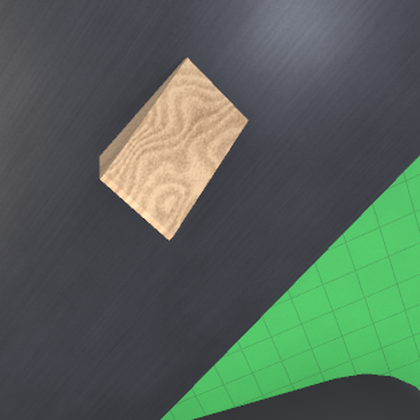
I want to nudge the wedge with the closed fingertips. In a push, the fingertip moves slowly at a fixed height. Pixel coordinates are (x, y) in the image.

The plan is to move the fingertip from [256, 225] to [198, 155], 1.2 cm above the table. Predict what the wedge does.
It slides, and turns counterclockwise by about 25° (seen from above).

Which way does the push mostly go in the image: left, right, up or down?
up
